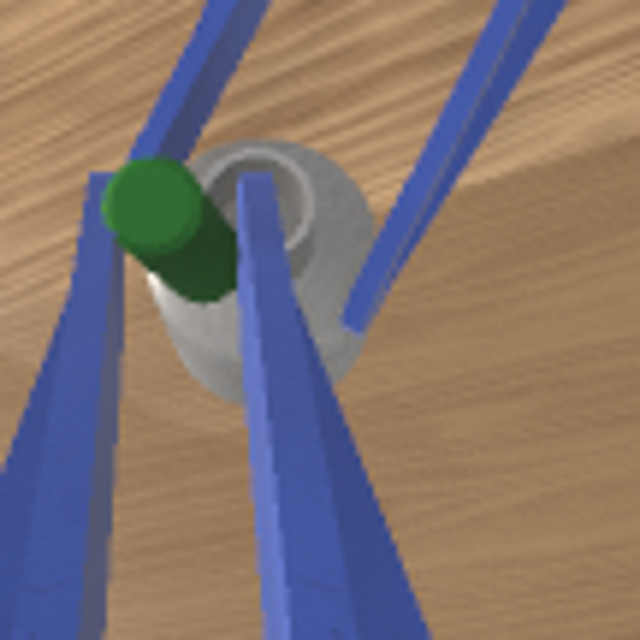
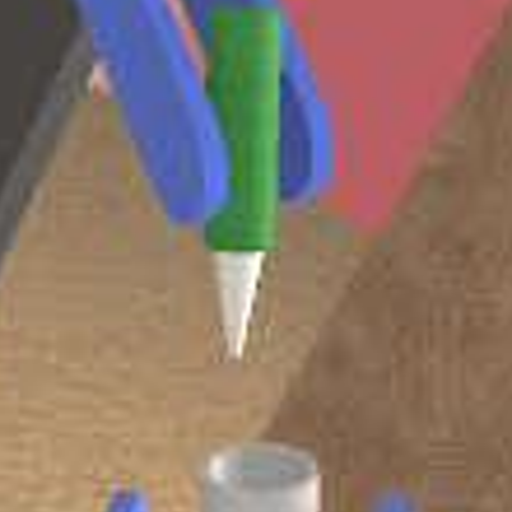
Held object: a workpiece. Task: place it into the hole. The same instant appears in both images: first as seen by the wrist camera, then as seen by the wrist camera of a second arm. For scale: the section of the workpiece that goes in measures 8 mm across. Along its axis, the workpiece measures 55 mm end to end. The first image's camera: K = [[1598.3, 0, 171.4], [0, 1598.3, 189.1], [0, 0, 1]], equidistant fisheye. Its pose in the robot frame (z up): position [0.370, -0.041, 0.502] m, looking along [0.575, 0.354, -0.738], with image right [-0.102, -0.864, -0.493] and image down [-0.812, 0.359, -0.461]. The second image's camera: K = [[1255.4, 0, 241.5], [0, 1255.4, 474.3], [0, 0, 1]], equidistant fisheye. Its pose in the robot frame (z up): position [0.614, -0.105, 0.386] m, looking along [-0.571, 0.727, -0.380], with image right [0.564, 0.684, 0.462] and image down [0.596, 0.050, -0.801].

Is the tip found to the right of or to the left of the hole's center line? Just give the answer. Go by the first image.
left
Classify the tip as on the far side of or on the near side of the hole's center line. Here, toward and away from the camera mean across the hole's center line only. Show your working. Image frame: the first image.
The first image: tip at (224, 283), hole at (255, 204)
The second image: tip at (234, 357), hole at (258, 468)
Let g be the gap along the axis, d the offset away from the first image's camera, and s the offset to the right in the first image
s ≈ -6.5 mm
In the first image it looks -10.6 mm out along the axis: 0.3 g + 0.95 d + 0.04 s = -10.6
In the second image it looks 17.5 mm out along the axis: 0.9 g - 0.34 d - 0.27 s = 17.5
Solving: g = 12.0 mm, d = -14.7 mm
Answer: near side
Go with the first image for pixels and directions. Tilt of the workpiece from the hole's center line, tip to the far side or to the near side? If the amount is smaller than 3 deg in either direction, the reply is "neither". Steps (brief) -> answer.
Tip at (224, 283)
50 mm back along its center line: (159, 213)
If it were straight, that would be at (198, 171)
The difference has a component of 33.6 px to the near side
At about 8.48 px/mm, that's 33.6 / 8.48 = 4.0 mm
Its rear end leans asin(4.0 / 50) = 5° that way, so its tip points to the far side
Answer: far side
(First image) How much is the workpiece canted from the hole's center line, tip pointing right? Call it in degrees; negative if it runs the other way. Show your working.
Tip at (224, 283)
50 mm back along its center line: (159, 213)
If it were straight, that would be at (198, 171)
The difference has a component of 45.9 px left
At about 8.94 px/mm, that's 45.9 / 8.94 = 5.1 mm
Its rear end leans asin(5.1 / 50) = 6° that way, so its tip points right
Answer: +6
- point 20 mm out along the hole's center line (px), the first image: (249, 161)
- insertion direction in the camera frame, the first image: [0.09, 0.31, 0.95]
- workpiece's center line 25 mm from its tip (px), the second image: (239, 200)
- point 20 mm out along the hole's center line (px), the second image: (259, 343)
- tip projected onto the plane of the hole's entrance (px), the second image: (235, 426)
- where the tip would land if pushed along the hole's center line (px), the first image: (228, 303)
